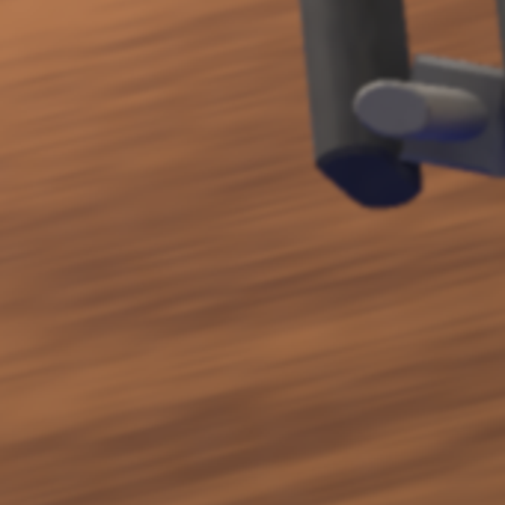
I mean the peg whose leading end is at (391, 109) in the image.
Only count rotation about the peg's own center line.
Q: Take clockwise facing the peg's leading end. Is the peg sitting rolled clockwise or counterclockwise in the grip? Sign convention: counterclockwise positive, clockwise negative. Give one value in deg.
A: -24

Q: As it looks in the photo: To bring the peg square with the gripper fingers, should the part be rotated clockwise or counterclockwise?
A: Counterclockwise

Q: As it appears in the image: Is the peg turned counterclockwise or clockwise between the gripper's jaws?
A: Clockwise

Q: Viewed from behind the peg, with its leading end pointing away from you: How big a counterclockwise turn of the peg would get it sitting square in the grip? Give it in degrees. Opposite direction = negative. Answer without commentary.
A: -24
